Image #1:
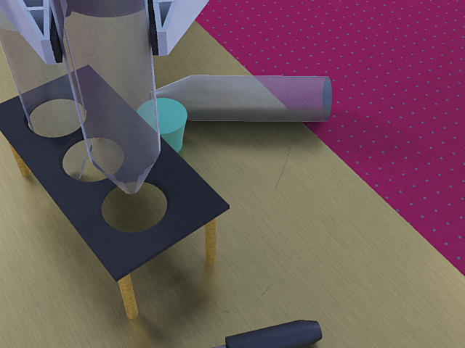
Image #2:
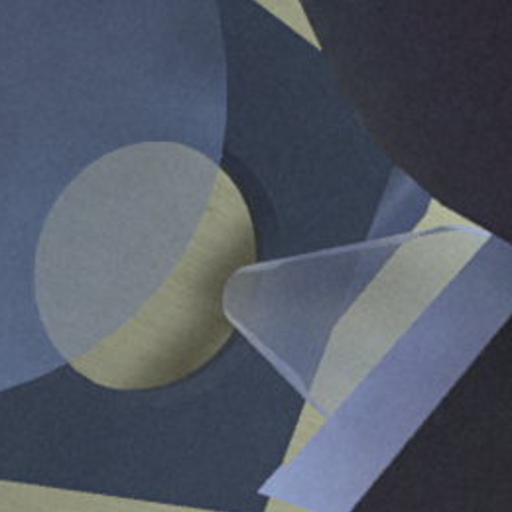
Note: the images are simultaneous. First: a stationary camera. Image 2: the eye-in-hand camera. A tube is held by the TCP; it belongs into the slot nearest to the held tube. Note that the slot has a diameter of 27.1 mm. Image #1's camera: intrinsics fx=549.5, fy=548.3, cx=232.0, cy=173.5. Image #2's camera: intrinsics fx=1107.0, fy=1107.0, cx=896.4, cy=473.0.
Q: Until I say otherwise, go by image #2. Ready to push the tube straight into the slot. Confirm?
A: Yes. It's lined up and straight, so push it straight in.
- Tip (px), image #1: [131, 187]
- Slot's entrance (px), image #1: [134, 203]
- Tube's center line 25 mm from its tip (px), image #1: [124, 145]
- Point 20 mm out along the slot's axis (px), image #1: [128, 172]
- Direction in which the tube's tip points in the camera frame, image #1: [-0.04, 0.63, 0.77]
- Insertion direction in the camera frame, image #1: [-0.04, 0.64, 0.77]
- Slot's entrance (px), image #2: [170, 273]
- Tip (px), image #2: [248, 296]
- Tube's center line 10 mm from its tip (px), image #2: [327, 320]
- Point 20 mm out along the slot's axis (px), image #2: [324, 320]
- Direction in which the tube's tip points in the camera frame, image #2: [-0.94, -0.28, 0.21]
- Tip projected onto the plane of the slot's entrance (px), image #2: [170, 272]
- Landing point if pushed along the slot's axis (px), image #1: [134, 203]

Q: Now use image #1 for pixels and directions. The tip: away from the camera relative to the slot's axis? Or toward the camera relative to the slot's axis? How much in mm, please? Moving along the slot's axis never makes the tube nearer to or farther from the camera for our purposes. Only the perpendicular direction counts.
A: 0.1 mm away
